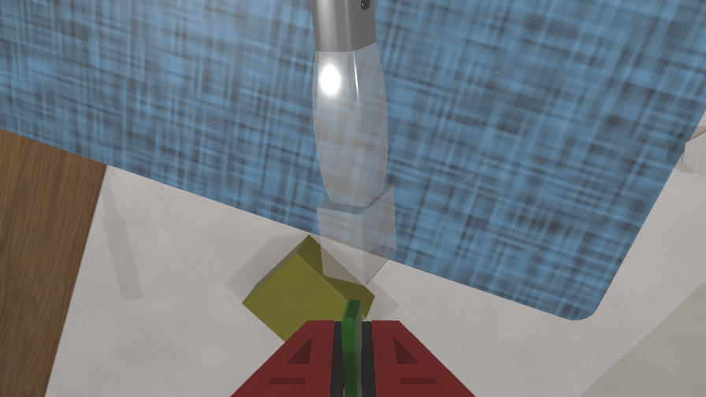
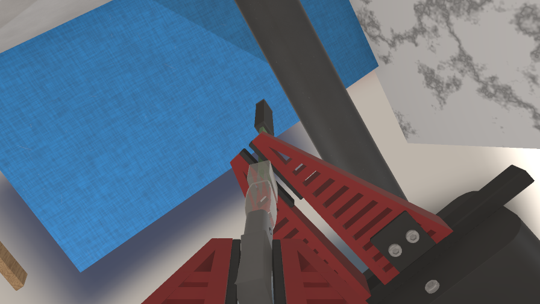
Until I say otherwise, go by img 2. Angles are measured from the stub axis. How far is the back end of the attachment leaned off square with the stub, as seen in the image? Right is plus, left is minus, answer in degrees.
-1.8°

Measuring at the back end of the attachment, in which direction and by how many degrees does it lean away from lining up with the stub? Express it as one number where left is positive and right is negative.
+1.8°

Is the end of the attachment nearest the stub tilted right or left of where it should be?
right

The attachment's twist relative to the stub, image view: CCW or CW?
CW

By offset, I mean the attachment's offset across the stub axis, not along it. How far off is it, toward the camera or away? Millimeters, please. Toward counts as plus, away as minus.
+2.8 mm

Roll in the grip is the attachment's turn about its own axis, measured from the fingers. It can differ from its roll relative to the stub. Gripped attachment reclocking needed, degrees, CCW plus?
-16.3°
